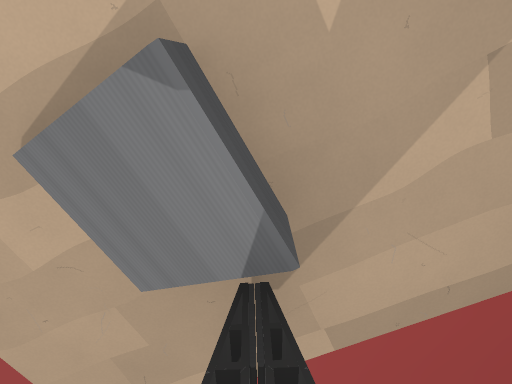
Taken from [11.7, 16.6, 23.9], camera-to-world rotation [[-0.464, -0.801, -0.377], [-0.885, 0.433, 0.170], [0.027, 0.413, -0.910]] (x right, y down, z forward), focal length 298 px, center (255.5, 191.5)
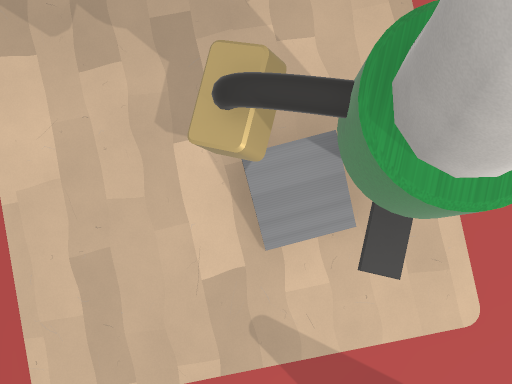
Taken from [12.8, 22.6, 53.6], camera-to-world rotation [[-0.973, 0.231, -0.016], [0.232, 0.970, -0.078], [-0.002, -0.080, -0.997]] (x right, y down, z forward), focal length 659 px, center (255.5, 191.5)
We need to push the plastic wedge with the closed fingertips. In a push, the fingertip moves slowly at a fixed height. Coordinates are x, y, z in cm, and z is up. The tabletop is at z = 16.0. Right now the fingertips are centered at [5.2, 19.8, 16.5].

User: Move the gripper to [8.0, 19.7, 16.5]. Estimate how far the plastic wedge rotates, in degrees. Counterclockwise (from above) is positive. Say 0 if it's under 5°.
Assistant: 0

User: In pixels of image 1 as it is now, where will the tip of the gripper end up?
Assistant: [213, 236]

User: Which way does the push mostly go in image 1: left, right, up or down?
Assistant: up

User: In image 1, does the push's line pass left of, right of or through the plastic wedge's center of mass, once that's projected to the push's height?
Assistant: Through it
